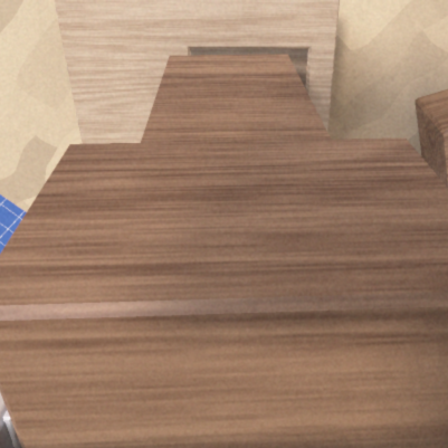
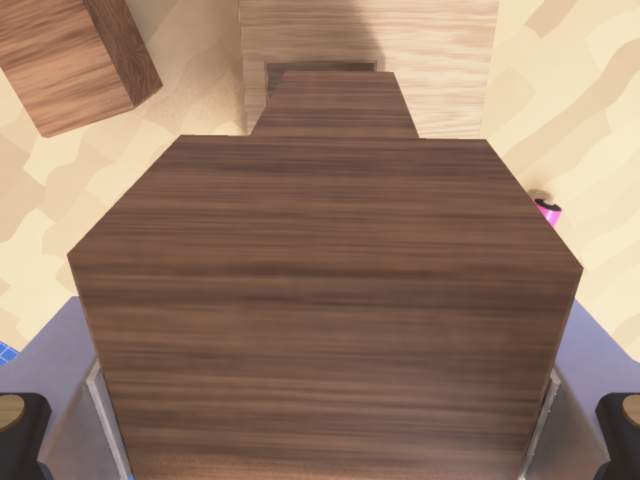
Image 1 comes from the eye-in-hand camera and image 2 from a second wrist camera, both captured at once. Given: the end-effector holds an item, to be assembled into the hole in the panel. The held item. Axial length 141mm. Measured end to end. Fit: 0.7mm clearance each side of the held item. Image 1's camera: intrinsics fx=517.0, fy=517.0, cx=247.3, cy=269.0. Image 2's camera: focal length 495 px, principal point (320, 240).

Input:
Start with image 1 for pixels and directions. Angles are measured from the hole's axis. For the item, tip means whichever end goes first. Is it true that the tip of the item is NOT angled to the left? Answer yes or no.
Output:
no

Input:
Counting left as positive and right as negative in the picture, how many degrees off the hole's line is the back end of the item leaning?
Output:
-3°

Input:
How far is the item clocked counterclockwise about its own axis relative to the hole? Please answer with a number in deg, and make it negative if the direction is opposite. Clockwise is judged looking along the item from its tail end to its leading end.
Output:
0

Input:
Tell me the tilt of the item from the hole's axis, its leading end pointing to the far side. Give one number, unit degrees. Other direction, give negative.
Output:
1

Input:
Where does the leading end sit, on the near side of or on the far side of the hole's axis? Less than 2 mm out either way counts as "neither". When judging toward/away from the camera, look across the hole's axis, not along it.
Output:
neither

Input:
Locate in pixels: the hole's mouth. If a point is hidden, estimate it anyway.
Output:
(249, 108)

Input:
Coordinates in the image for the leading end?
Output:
(230, 112)

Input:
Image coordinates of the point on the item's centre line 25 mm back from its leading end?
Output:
(231, 138)

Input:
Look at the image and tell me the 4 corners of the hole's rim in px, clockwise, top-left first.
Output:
(190, 49), (308, 49), (301, 159), (197, 159)

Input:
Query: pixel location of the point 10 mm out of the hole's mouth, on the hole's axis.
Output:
(249, 117)

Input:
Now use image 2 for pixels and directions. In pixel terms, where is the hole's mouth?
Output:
(320, 117)

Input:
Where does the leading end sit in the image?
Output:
(338, 123)

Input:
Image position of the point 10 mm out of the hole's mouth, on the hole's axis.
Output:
(320, 124)

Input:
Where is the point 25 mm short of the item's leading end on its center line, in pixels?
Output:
(337, 145)

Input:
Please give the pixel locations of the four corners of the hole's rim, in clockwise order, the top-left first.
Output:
(266, 63), (374, 63), (369, 165), (271, 165)

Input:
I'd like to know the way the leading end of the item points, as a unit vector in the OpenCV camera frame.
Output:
[0.05, -0.49, 0.87]

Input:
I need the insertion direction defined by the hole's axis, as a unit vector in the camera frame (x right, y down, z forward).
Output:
[0.00, -0.48, 0.88]

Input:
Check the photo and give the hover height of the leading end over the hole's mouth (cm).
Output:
0.65

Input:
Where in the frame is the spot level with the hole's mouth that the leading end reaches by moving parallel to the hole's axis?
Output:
(337, 118)

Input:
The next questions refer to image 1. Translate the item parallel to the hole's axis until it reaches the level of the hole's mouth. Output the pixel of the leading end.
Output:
(230, 106)

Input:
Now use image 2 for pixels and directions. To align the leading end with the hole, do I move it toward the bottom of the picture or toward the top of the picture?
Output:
Up
